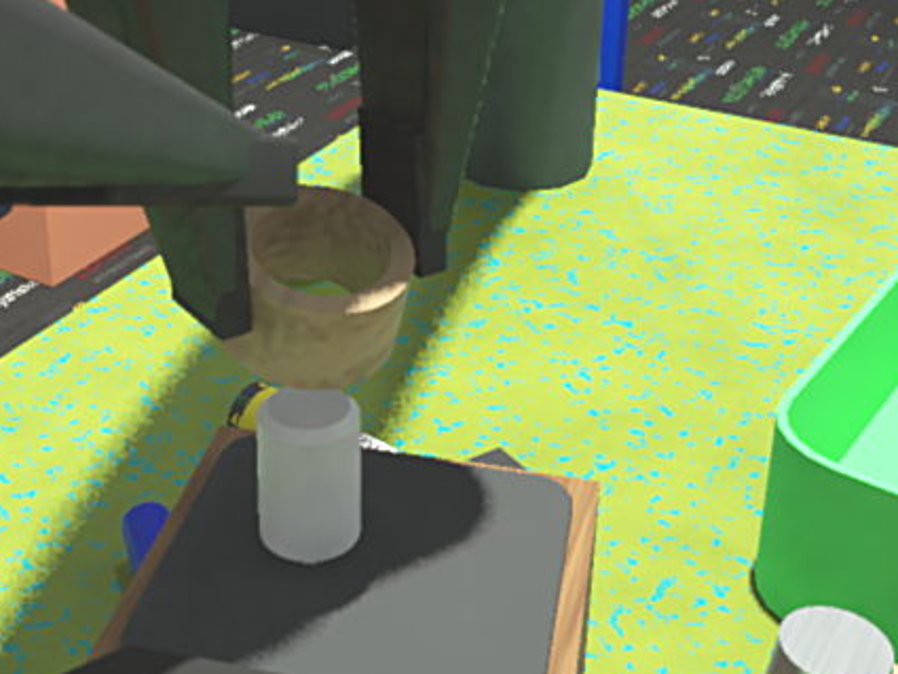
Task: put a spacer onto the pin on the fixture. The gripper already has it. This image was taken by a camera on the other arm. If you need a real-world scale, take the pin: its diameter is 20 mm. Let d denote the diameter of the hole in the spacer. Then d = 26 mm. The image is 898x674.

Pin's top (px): (308, 405)
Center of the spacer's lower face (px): (304, 322)
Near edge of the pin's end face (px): (308, 429)
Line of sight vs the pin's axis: 56.1 deg
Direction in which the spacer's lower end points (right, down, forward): [-0.16, 0.80, 0.58]
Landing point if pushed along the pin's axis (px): (305, 399)
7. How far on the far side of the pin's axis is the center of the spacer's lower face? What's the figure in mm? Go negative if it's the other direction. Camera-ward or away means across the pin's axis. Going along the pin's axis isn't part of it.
2
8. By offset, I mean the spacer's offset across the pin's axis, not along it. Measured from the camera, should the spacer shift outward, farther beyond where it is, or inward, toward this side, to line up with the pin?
Inward
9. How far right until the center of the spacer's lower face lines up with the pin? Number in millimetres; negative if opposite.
1
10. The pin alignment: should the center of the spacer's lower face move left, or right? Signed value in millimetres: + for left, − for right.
-1
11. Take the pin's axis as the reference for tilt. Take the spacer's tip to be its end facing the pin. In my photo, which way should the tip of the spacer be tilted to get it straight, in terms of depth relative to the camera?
Toward the camera
